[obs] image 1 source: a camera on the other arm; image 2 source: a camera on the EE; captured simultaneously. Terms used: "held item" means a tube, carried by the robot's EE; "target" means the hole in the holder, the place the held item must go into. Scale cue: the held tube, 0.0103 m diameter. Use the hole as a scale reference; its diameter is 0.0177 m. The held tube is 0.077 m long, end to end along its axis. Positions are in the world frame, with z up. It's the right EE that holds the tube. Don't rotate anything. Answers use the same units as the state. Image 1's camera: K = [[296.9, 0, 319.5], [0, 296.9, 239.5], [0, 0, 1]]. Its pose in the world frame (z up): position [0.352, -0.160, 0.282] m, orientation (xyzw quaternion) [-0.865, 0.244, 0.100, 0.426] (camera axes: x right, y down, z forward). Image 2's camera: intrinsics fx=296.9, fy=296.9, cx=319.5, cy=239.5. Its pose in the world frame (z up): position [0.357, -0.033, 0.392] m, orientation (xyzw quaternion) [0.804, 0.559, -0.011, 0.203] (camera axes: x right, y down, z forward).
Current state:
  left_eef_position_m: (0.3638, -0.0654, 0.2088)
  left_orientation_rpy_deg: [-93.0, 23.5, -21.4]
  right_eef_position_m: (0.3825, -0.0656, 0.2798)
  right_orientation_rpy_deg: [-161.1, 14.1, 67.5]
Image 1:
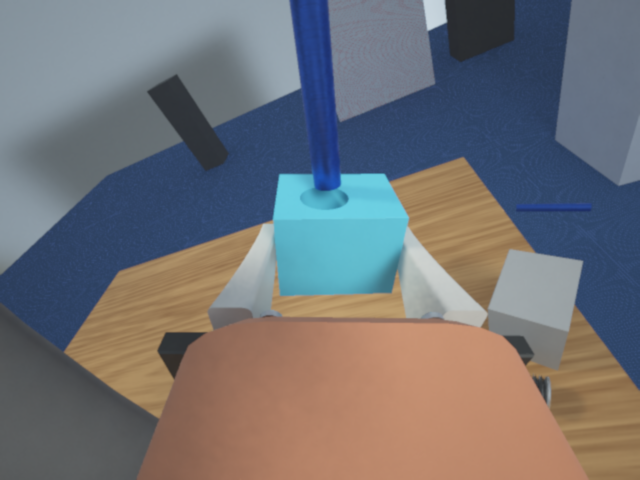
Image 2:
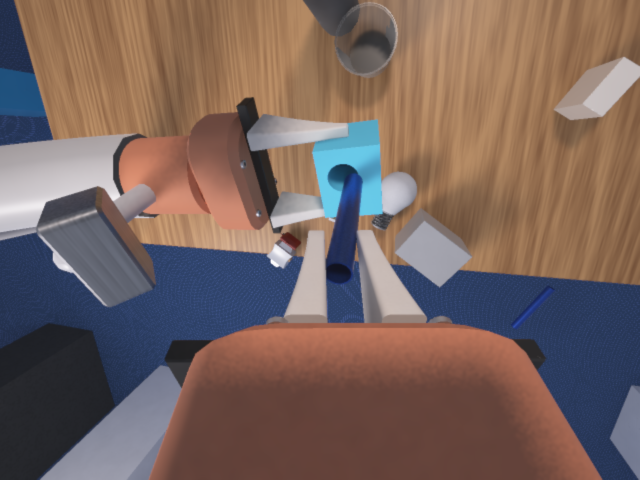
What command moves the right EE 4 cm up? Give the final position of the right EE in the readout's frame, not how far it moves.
(0.3825, -0.0656, 0.3198)
